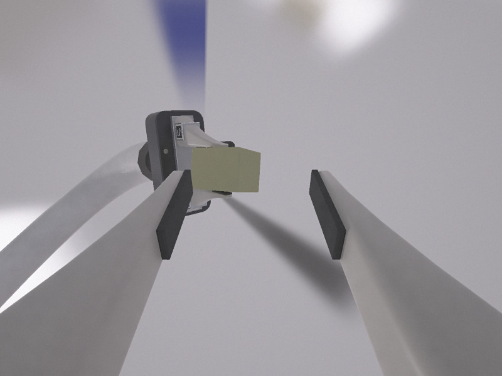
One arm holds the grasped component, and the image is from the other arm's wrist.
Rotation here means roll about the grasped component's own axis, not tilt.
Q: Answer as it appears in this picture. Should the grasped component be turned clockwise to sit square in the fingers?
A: no
